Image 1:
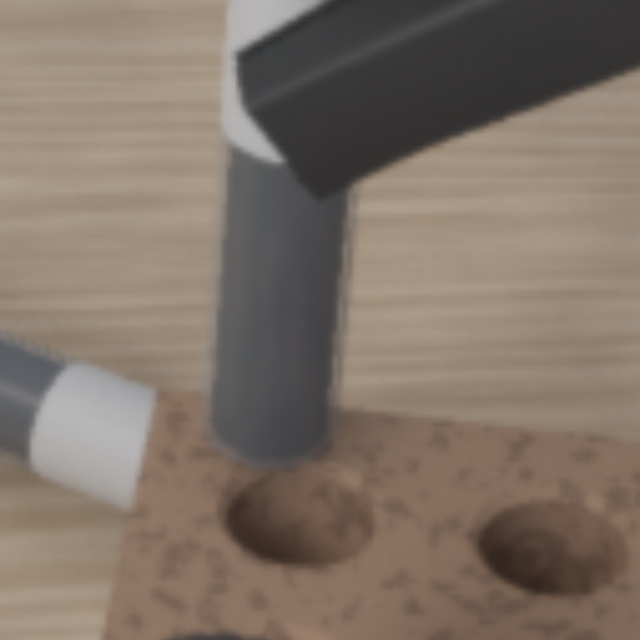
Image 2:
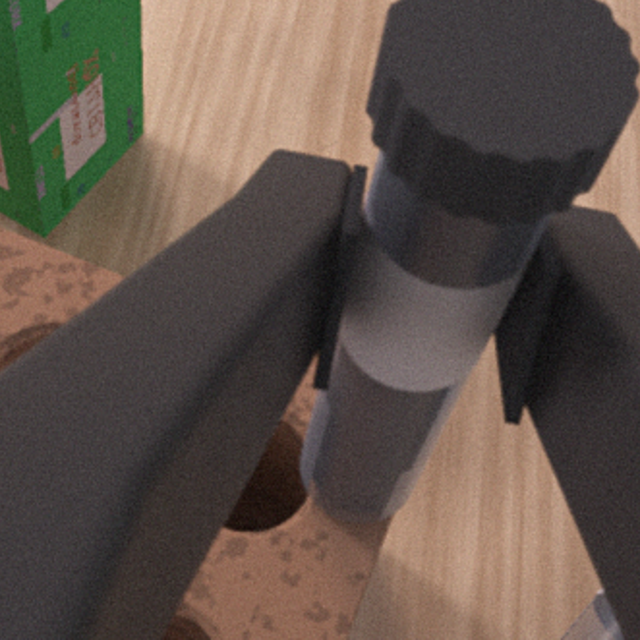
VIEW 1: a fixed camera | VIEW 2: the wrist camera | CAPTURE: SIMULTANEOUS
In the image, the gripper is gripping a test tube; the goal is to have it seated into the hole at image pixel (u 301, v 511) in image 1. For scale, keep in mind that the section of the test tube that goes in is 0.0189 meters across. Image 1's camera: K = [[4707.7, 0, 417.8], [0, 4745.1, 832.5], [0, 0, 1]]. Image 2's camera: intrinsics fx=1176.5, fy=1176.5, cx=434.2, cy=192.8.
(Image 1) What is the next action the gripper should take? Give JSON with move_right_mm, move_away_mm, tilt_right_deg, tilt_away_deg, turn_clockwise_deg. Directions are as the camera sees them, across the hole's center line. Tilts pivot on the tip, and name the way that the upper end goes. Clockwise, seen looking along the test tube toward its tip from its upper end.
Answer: {"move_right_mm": 5.2, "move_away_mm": -16.2, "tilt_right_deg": -1, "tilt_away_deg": 0, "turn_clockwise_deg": 0}
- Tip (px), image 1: [267, 431]
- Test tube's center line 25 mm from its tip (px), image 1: [280, 283]
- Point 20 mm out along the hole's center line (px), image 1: [308, 393]
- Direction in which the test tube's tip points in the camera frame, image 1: [-0.09, 0.73, 0.68]
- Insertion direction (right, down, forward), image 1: [-0.06, 0.72, 0.69]
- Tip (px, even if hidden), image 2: [358, 467]
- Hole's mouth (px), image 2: [251, 467]
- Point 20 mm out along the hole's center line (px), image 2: [259, 413]
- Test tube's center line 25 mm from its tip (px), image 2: [382, 404]
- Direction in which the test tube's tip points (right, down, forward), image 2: [-0.19, 0.55, 0.82]
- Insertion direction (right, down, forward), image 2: [-0.18, 0.57, 0.80]
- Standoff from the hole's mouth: 0.4 mm
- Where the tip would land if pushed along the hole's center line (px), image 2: [358, 468]
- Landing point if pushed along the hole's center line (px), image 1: [267, 433]
